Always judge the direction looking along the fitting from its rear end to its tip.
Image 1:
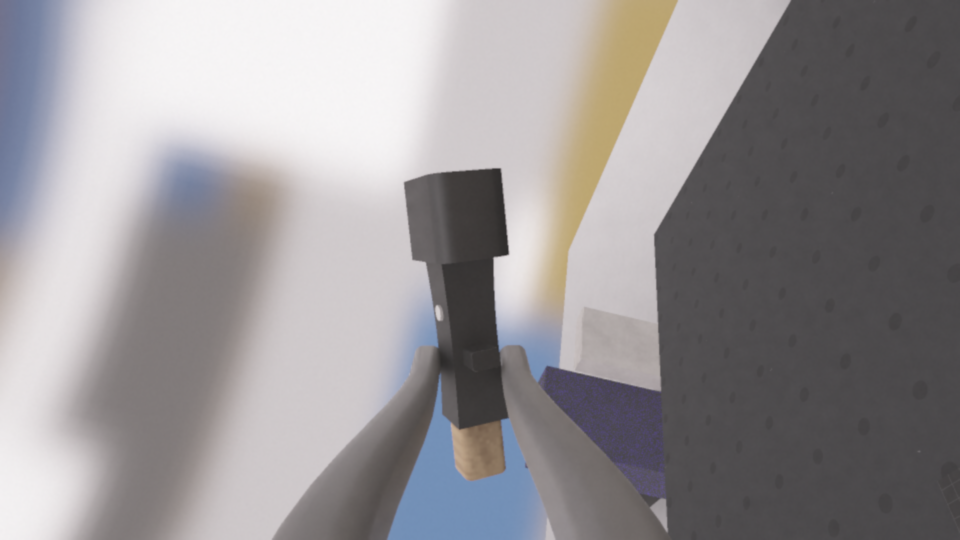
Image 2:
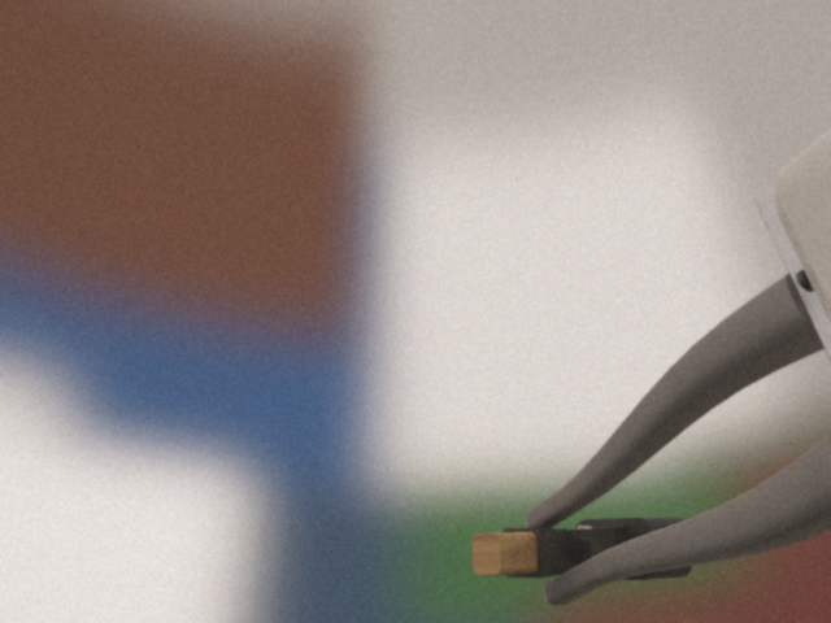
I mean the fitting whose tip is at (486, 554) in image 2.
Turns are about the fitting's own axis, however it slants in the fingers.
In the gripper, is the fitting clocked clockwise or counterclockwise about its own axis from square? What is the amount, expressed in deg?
20 deg counterclockwise
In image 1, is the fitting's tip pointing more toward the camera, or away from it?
Away
